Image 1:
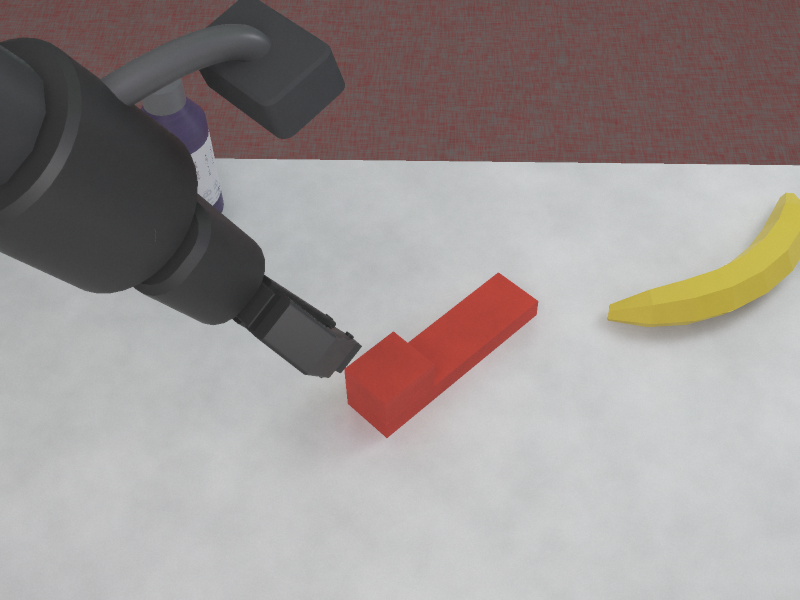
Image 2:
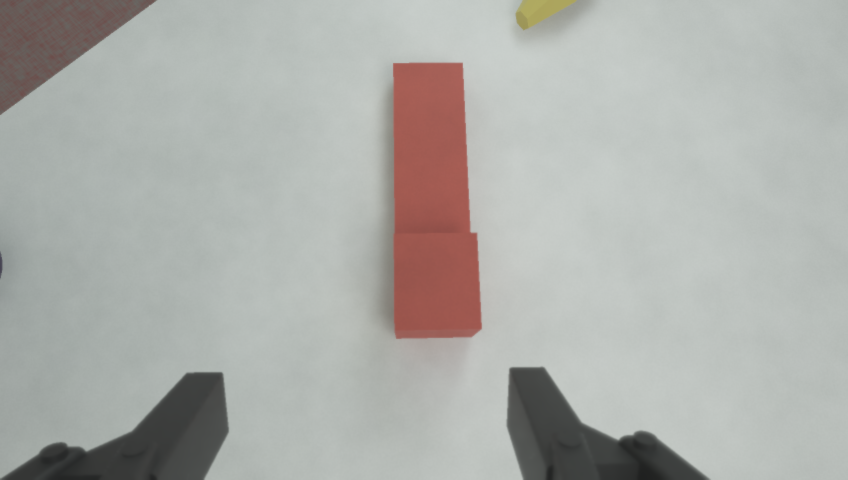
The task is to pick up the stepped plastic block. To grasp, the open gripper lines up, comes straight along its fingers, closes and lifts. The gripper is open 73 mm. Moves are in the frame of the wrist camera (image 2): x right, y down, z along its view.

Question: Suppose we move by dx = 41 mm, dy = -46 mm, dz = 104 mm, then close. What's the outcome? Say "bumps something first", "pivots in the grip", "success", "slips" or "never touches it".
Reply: bumps something first

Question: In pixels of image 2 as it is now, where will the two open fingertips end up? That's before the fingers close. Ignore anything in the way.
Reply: (401, 231) and (564, 229)

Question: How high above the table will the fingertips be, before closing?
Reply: 21 mm

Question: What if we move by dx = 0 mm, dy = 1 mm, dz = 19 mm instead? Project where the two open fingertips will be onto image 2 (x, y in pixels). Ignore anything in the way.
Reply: (249, 388) and (497, 384)
